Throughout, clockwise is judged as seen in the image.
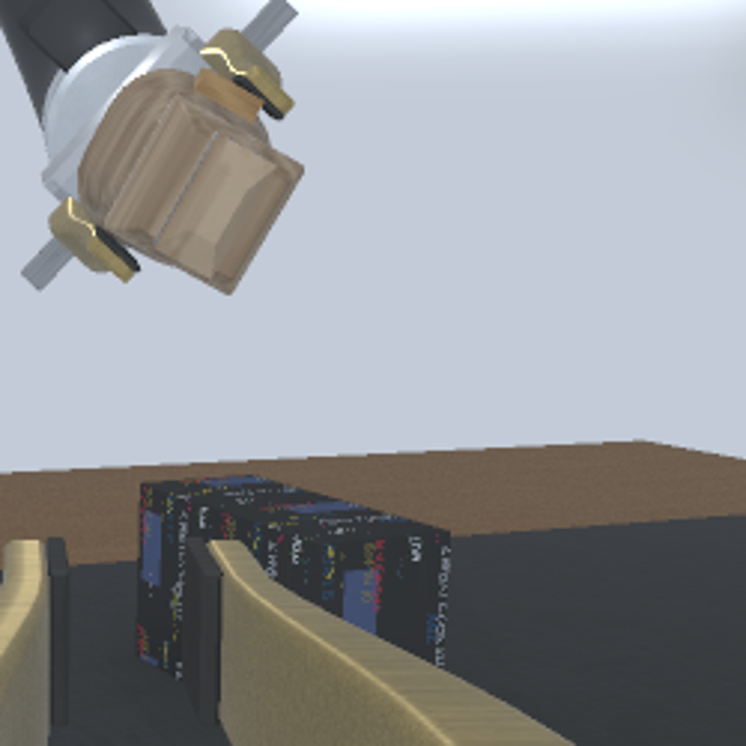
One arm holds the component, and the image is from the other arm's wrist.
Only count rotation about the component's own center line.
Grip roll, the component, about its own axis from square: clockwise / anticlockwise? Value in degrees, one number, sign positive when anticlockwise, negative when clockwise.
+14
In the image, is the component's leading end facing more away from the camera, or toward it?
toward
